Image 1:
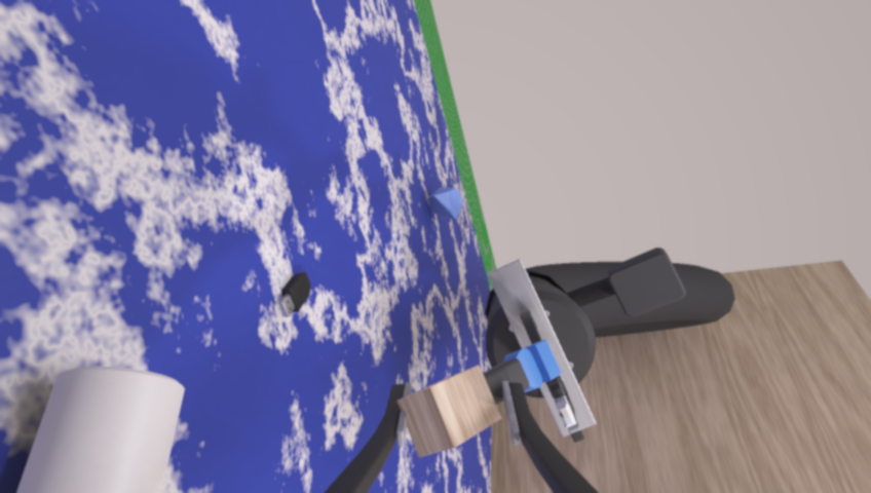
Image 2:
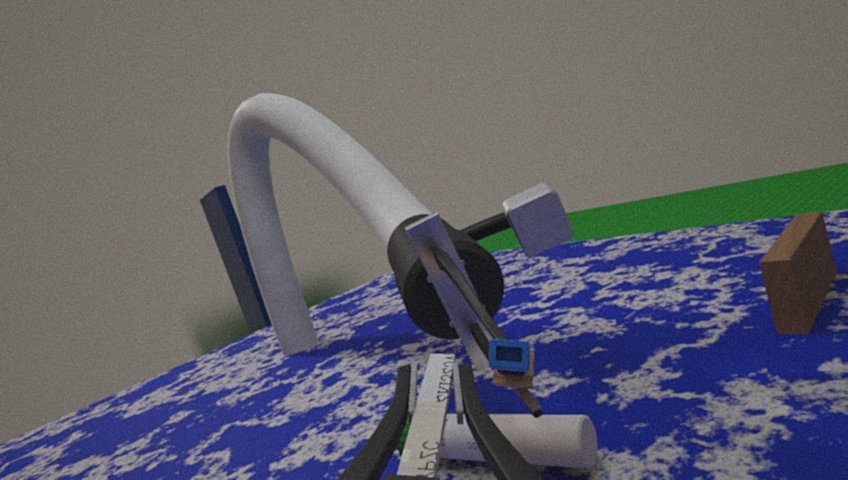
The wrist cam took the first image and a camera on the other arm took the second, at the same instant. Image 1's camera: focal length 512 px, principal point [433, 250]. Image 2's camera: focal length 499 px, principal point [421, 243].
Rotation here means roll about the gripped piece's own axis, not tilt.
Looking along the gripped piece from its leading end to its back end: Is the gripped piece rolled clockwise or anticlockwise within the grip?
Clockwise
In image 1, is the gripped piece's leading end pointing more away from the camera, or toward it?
Away
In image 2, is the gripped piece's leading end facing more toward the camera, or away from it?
Toward
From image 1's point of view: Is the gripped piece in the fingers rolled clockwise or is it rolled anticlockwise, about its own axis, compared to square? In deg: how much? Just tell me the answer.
28° anticlockwise
